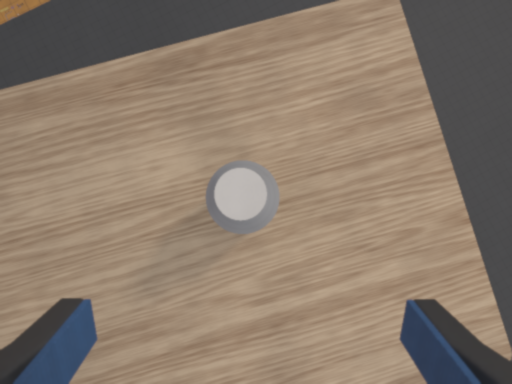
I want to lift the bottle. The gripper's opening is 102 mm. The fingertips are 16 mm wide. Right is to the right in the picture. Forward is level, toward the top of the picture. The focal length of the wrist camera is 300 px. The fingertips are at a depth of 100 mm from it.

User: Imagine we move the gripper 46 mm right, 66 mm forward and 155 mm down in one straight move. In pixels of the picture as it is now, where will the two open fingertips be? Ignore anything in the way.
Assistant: [245, 174] and [362, 175]

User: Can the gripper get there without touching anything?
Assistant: No

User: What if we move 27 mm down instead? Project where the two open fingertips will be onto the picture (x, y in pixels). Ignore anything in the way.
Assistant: [128, 295] and [369, 295]

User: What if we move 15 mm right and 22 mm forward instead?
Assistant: [140, 252] and [442, 253]
